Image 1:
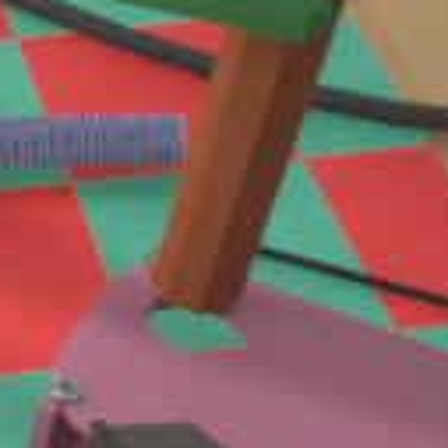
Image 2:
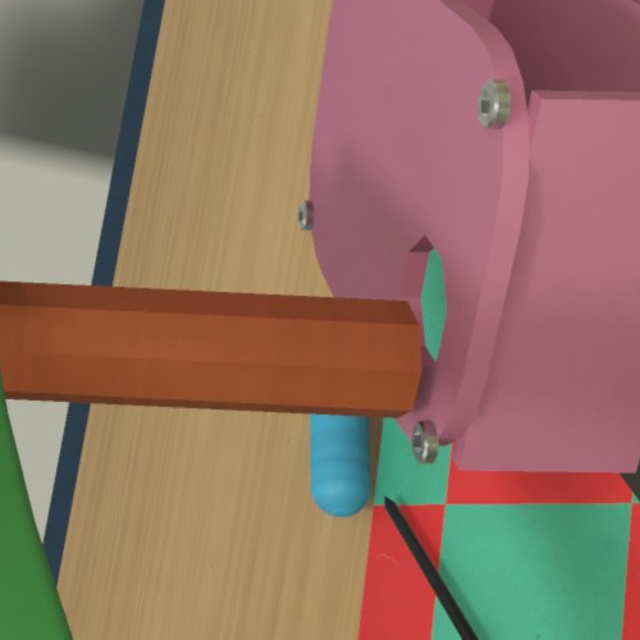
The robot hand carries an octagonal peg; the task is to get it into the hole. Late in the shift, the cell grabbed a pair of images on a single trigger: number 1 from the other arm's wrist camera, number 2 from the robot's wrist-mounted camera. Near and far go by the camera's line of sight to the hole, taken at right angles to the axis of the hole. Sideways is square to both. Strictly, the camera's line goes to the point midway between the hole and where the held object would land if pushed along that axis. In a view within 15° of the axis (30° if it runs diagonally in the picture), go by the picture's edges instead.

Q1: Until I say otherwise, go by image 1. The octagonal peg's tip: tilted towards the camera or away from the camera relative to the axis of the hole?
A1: Away

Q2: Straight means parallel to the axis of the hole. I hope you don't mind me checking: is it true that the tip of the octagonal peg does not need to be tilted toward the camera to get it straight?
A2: No

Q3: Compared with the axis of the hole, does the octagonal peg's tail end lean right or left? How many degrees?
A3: Right, 1°

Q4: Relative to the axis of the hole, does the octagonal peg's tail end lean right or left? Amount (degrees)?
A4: Right, 1°

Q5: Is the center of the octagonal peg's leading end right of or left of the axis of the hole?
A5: Left

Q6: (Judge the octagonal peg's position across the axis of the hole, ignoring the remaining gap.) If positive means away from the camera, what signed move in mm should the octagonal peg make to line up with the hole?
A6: -7.4 mm

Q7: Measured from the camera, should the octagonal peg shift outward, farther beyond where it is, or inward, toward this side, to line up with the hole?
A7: Inward
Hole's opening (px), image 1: [198, 324]
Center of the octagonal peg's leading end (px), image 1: [195, 287]
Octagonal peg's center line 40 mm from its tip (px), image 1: [259, 94]
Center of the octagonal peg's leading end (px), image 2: [402, 360]
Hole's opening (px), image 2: [422, 303]
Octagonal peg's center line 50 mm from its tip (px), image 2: [36, 342]
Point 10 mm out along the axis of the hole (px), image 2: [349, 302]
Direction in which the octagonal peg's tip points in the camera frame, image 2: [1.00, 0.05, 0.00]
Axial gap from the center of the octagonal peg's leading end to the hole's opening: 0.0026 m
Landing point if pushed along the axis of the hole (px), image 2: [421, 360]
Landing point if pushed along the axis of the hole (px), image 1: [192, 298]
